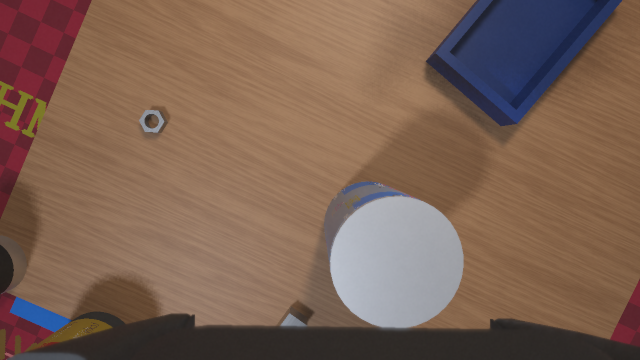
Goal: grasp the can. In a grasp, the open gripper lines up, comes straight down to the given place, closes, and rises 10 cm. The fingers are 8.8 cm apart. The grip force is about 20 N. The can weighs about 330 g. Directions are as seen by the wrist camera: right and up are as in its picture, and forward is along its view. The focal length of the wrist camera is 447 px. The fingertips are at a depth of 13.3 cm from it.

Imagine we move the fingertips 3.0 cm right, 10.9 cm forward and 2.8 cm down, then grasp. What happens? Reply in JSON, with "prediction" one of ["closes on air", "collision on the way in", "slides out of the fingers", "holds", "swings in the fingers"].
{"prediction": "slides out of the fingers"}
